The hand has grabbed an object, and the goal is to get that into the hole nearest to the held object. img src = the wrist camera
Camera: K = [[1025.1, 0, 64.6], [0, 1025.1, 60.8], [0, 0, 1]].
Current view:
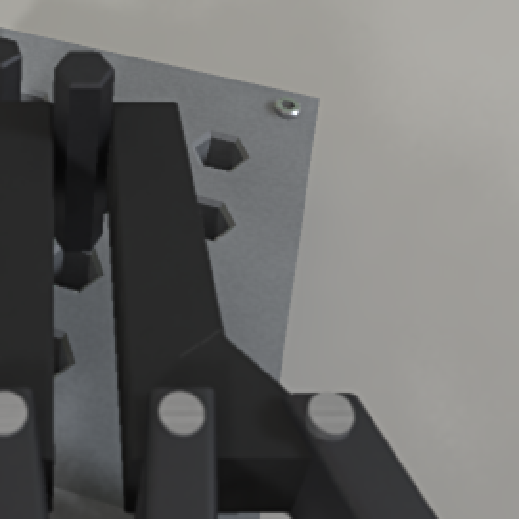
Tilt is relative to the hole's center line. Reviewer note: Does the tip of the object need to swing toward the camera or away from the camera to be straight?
The tip needs to swing 4° toward the camera.
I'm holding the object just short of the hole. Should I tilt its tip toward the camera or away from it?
Toward the camera.
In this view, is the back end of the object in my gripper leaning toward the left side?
Yes
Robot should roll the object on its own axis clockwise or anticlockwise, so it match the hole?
clockwise
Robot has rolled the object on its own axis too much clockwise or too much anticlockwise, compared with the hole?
anticlockwise
